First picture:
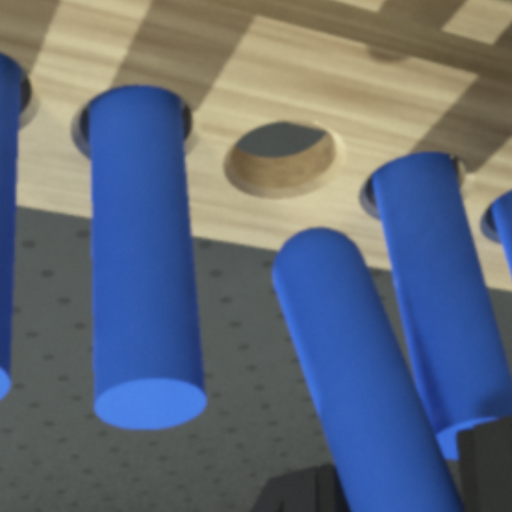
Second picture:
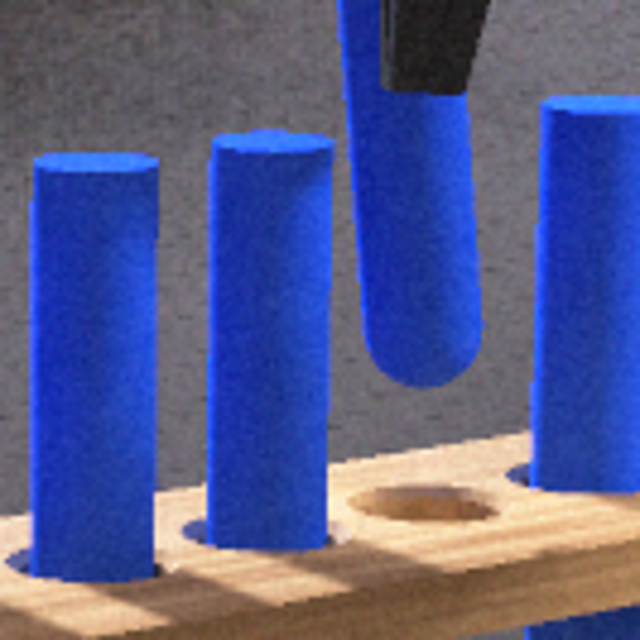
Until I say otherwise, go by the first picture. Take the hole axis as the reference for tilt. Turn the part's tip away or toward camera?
away
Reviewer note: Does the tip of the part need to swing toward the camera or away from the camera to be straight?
The tip needs to swing 2° away from the camera.
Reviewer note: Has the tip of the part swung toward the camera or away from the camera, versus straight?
The tip has swung 2° toward the camera.
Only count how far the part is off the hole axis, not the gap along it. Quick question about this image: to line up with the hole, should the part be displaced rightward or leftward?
It should be displaced leftward.
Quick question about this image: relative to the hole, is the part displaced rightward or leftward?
It's displaced rightward.
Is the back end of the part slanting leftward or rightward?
It slants rightward.
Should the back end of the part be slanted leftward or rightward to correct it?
It should be slanted leftward.
